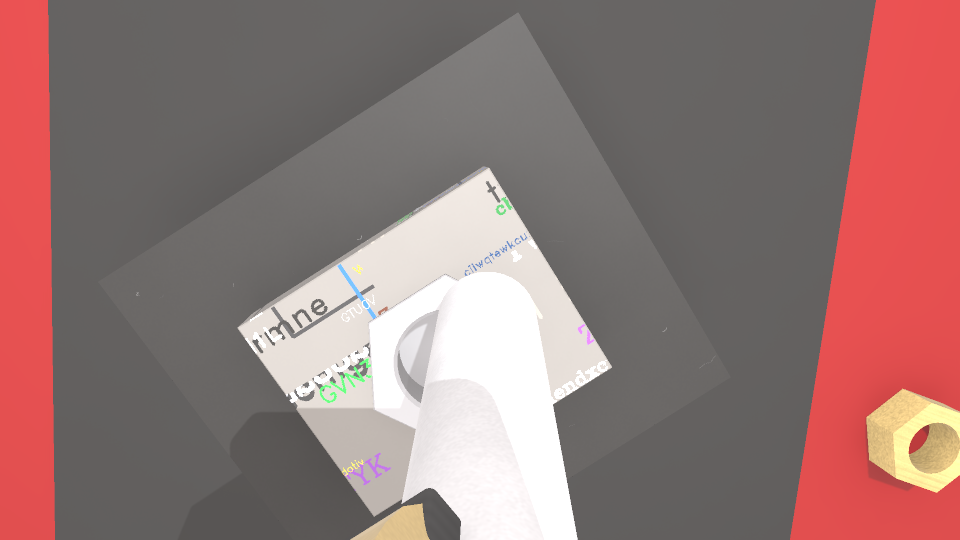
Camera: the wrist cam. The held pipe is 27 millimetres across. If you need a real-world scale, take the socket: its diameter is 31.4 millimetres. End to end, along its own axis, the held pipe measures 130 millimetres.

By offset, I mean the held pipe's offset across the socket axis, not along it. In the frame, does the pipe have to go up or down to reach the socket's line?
It has to go down in the frame.

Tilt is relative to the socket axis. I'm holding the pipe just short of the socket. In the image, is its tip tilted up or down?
Up

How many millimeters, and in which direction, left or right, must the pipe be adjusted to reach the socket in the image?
10.0 mm, left

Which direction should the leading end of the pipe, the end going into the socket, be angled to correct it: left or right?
left

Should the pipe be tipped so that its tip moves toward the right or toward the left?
Its tip should move toward the left.
